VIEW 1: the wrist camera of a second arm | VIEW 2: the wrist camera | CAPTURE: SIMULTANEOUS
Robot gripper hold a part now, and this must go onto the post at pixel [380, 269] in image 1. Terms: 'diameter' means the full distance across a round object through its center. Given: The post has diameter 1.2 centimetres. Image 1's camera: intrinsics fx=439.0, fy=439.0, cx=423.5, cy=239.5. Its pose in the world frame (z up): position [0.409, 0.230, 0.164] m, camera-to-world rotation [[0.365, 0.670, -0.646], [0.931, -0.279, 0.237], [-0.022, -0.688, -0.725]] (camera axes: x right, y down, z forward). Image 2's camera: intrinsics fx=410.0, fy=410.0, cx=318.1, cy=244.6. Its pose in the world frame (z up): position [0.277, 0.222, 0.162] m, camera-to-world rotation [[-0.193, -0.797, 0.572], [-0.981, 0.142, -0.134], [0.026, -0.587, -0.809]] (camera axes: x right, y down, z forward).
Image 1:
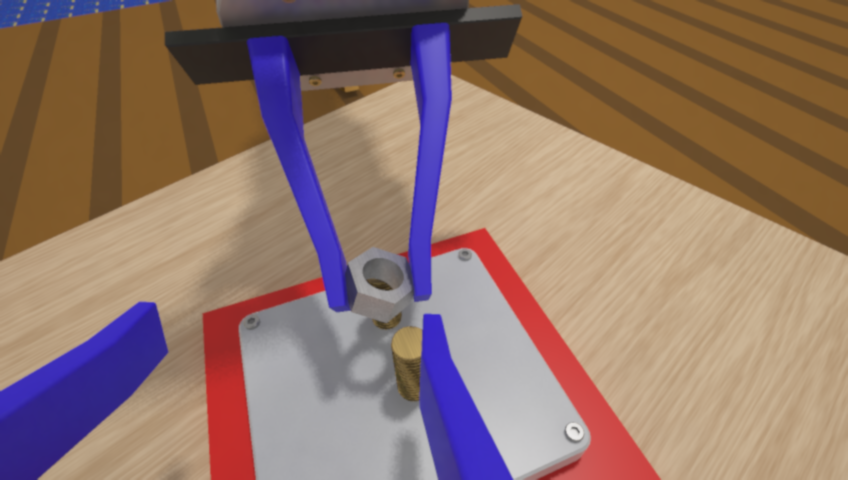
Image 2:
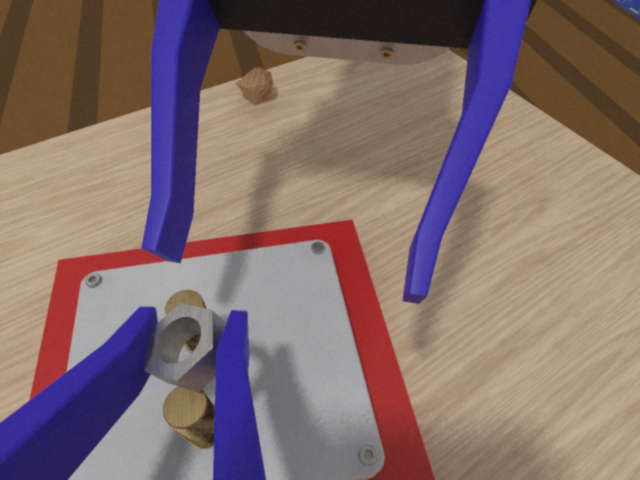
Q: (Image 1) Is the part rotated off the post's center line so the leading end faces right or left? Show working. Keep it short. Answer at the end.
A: Leading end at (375, 294)
10 mm back along its center line: (383, 274)
If it were straight, that would be at (372, 274)
The difference has a component of 10.7 px right
At about 3.35 px/mm, that's 10.7 / 3.35 = 3.2 mm
Its tail end leans asin(3.2 / 10) = 19° that way, so its leading end points left
=> Left
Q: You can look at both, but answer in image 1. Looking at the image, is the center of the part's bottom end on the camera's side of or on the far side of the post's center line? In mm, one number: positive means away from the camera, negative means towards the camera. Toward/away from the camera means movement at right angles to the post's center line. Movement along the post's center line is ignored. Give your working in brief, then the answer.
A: Image 1: leading end at (375, 294), post at (380, 269)
Image 2: leading end at (199, 353), post at (184, 405)
Let g be the gap along the axis, d the offset away from image 1's camera, and s the offset to the right in image 1
s ≈ -2.6 mm
In image 1 it looks -7.4 mm out along the axis: 0.64 g + 0.76 d + 0.01 s = -7.4
In image 2 it looks 7.7 mm out along the axis: 0.36 g - 0.64 d + 0.68 s = 7.7
Solving: g = 3.6 mm, d = -12.8 mm
=> -12.8
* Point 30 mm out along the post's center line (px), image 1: (370, 204)
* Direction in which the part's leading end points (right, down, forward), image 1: [-0.30, 0.69, 0.66]
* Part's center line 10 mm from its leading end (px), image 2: (179, 339)
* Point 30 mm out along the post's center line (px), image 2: (150, 366)
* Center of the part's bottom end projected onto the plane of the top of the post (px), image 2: (201, 358)
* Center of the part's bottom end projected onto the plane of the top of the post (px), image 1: (377, 301)
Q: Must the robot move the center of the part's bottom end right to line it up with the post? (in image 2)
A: No
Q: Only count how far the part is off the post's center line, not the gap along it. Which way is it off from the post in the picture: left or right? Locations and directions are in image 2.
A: Right
